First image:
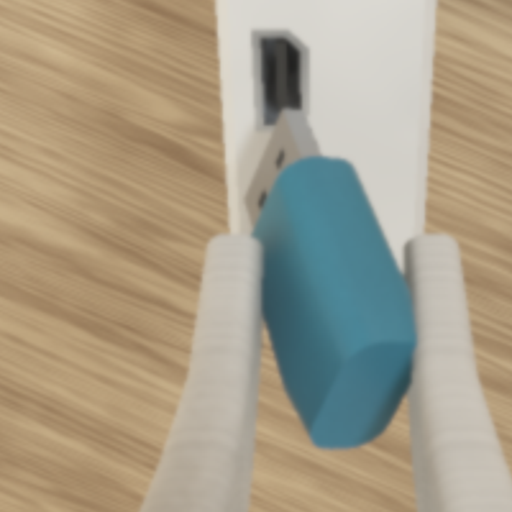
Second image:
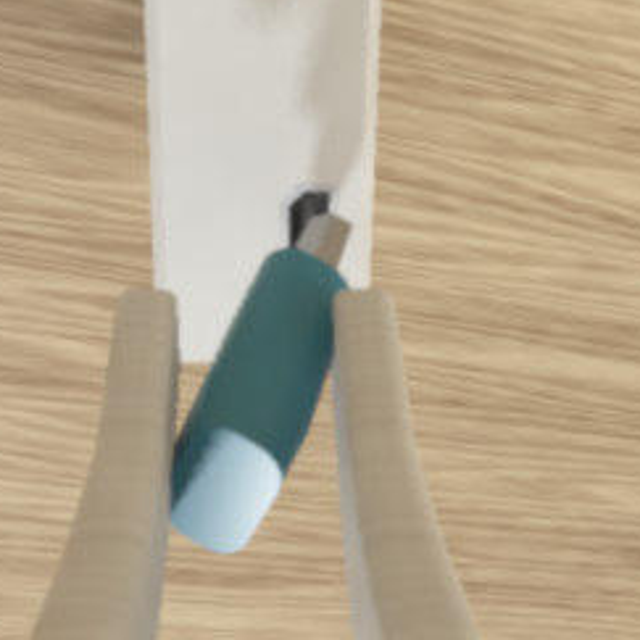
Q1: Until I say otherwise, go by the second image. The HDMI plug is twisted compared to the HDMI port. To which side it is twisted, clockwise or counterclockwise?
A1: Clockwise
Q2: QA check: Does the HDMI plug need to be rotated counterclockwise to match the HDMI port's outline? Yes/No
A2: Yes
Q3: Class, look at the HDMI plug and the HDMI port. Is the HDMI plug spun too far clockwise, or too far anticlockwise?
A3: clockwise
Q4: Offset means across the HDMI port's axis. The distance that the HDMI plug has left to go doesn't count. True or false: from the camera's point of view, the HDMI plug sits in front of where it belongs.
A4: True
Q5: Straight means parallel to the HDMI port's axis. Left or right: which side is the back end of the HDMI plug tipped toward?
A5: Left
